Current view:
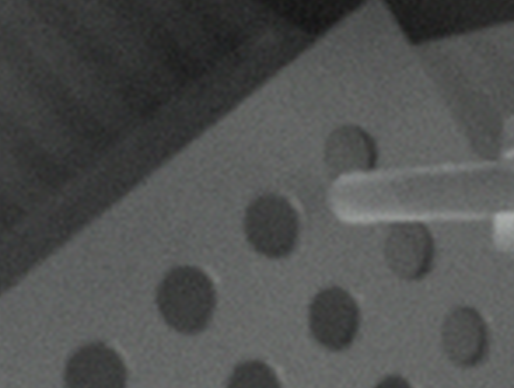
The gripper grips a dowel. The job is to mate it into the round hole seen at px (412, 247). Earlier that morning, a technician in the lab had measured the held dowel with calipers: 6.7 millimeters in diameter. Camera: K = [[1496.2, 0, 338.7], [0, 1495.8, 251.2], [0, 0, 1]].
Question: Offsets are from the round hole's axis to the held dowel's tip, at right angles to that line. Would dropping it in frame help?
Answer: Yes
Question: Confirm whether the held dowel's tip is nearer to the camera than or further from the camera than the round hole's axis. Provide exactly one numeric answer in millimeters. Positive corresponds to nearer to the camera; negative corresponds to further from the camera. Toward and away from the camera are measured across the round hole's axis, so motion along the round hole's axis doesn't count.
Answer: 14.9
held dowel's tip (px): (334, 198)
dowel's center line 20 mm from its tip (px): (421, 193)
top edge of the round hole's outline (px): (410, 217)
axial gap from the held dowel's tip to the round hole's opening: 3.0 mm
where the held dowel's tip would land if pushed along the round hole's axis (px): (323, 199)
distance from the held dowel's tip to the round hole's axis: 16.8 mm
